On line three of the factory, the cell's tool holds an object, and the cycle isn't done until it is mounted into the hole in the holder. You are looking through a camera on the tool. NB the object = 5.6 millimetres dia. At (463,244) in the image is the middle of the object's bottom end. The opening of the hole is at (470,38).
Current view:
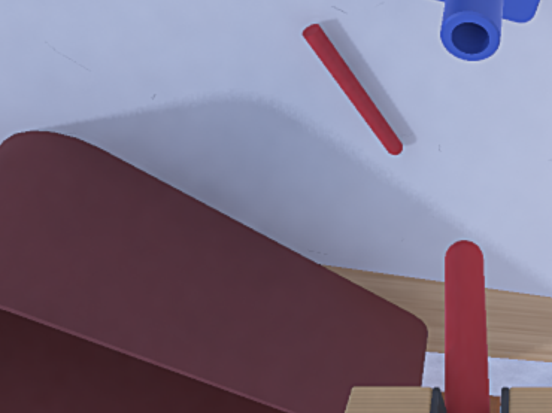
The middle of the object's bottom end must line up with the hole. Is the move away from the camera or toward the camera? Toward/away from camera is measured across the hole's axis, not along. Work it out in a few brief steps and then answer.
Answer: Tip at (463,244), hole at (470,38)
Gap along the axis ≈ 43.7 mm
Pushed straight in, it lands at (482,55)
Its miss has a component of 15.2 px away from the camera
Scale that way ≈ 4.44 px/mm
Offset = 15.2 / 4.44 = 3.4 mm
So: toward

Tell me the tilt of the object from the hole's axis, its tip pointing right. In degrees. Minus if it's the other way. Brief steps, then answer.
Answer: Tip at (463,244)
20 mm back along its center line: (466,367)
If it were straight, that would be at (451,367)
The difference has a component of 14.9 px right
At about 7.75 px/mm, that's 14.9 / 7.75 = 1.9 mm
Its tail end leans asin(1.9 / 20) = 5° that way, so its tip points left
So: -5
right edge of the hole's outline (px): (489,41)
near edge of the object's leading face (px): (464,238)
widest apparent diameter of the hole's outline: 39 px
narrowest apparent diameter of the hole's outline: 31 px
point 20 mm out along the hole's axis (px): (461,114)
